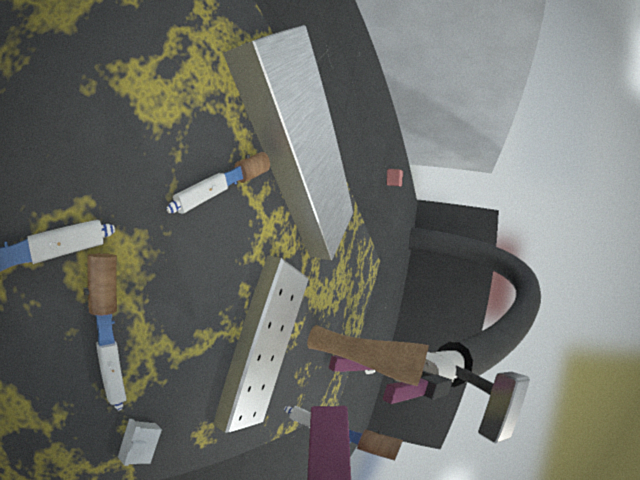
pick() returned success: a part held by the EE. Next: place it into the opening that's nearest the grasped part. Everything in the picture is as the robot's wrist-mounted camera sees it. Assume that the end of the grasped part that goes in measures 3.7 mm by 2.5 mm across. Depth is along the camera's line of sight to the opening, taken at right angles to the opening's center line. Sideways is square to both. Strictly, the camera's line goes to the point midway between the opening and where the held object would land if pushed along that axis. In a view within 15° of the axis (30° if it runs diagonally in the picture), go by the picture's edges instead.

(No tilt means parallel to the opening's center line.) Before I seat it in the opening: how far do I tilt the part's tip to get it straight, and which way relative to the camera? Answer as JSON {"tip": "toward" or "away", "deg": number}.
{"tip": "toward", "deg": 2}
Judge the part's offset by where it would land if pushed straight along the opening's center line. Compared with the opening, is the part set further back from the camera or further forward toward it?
Further forward
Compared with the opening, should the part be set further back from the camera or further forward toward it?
Further back
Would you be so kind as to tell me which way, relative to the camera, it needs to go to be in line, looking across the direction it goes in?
Away from the camera
